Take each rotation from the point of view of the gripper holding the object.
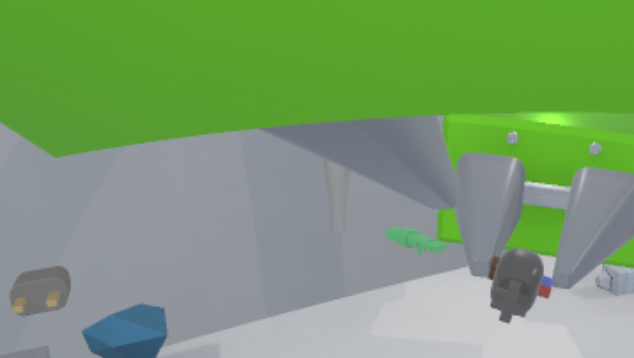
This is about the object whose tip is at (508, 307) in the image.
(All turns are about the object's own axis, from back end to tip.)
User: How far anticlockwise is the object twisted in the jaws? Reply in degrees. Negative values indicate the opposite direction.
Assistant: +10
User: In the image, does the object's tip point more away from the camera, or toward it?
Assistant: toward
